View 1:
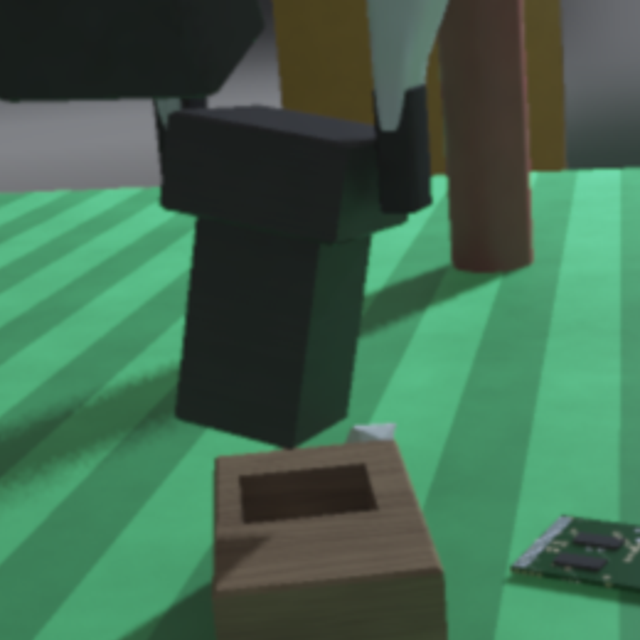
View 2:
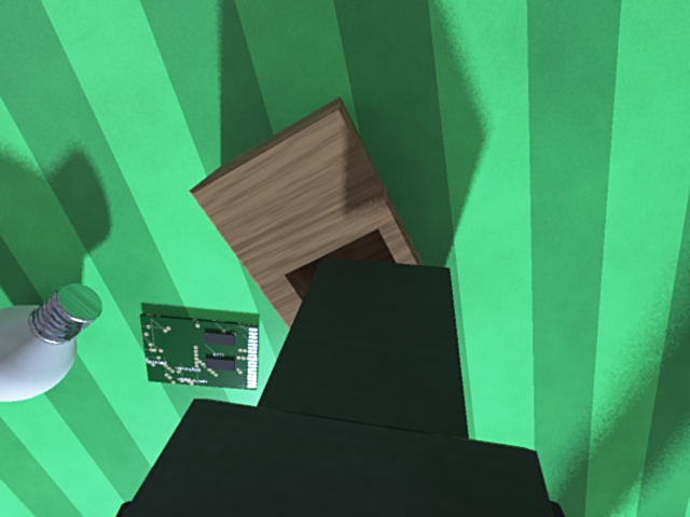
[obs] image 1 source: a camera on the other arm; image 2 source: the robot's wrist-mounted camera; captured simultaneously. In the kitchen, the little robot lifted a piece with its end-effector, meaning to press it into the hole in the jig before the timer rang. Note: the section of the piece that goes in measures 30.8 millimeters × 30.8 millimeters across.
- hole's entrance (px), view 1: (305, 492)
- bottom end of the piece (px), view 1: (262, 421)
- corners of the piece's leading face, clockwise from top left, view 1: (179, 421), (237, 394), (341, 421), (290, 450)
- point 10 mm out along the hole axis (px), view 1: (302, 453)
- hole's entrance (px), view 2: (354, 293)
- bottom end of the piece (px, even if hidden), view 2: (381, 309)
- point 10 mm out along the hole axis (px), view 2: (355, 310)
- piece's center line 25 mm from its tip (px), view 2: (370, 384)
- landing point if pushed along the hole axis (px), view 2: (375, 273)
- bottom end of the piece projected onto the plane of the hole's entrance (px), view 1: (269, 500)
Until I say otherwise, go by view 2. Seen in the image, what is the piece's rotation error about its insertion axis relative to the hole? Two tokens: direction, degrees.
clockwise 28
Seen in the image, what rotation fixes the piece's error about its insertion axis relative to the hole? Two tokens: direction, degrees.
anticlockwise 28
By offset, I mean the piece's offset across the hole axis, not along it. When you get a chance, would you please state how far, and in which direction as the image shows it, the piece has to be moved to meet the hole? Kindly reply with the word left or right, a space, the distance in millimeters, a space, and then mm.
left 7.1 mm
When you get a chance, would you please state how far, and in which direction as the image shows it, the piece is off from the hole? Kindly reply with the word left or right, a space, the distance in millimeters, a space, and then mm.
right 7.1 mm
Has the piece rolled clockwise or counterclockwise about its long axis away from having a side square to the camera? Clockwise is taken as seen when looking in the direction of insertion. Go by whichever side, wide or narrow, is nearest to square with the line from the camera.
counterclockwise
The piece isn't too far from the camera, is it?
No, it isn't.
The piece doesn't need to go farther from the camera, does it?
Yes, it does.
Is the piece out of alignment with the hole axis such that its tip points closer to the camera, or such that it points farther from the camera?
closer
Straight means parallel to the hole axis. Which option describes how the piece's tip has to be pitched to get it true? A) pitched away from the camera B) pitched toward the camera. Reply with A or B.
A
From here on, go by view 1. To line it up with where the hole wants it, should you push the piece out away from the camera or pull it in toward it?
Push out
